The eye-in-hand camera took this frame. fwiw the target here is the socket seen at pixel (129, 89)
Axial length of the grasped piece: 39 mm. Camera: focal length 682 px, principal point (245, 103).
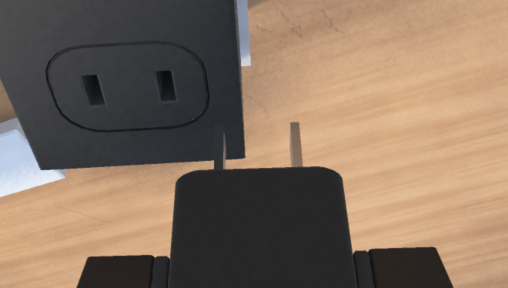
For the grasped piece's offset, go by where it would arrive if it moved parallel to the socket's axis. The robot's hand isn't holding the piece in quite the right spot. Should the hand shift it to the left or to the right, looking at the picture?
It should shift it to the left.
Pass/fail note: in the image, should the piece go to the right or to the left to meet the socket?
To the left
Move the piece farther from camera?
No
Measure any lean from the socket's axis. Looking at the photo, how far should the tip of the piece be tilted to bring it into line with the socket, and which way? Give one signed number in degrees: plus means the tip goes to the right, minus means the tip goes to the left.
-2°
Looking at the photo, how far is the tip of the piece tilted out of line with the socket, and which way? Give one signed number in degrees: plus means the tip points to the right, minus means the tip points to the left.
2°
